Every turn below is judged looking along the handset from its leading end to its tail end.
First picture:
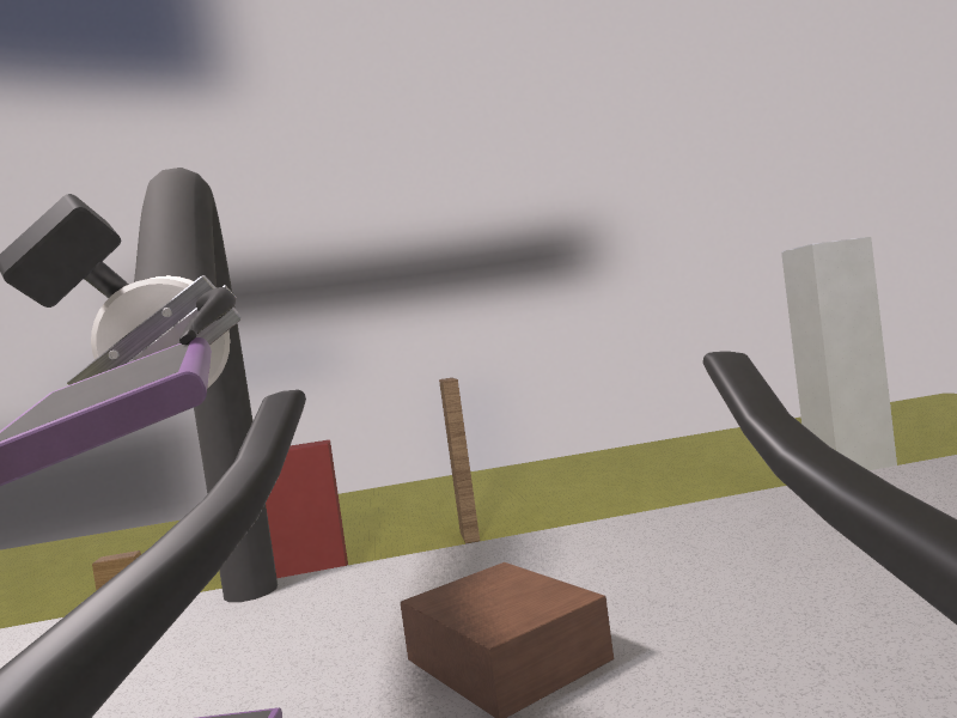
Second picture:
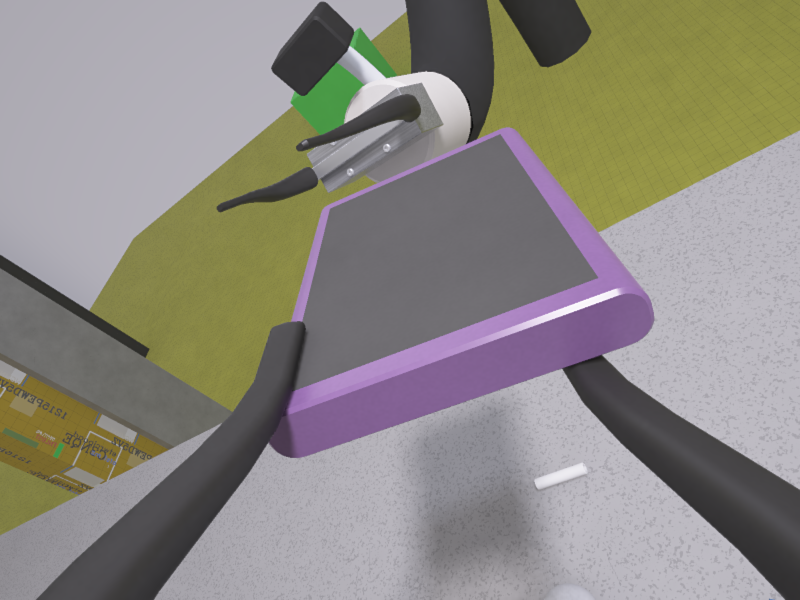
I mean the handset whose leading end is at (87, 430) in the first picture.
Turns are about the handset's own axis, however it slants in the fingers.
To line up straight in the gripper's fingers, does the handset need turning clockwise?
No
